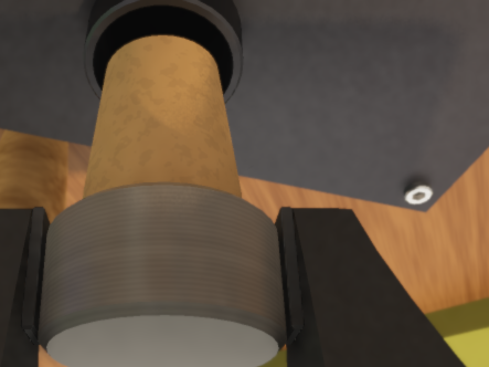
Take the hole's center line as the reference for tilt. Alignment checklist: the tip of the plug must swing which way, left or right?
right

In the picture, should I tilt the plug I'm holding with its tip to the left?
No

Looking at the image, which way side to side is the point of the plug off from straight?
Left

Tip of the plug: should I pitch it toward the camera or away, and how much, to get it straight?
Away, 10°

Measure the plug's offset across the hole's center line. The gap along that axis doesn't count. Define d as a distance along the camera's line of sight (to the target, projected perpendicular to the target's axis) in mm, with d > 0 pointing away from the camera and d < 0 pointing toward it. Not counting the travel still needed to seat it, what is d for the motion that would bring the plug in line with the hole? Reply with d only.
0.8
